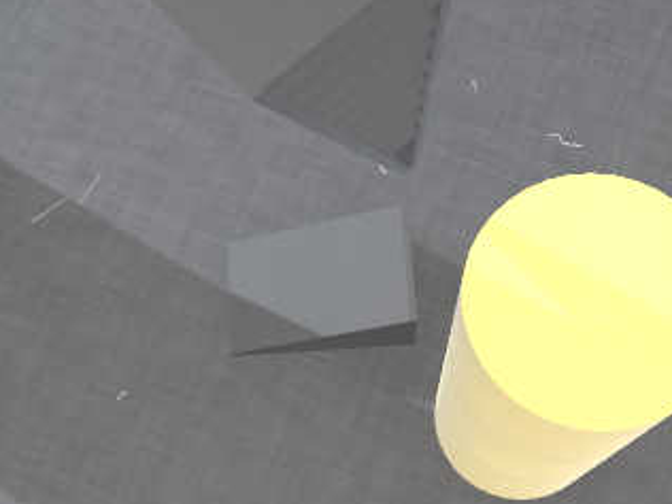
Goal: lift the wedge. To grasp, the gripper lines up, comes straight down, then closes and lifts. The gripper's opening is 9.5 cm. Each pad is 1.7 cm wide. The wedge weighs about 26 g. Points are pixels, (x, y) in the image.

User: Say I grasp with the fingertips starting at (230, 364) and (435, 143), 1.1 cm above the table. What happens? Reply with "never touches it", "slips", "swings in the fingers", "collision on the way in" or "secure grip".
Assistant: slips
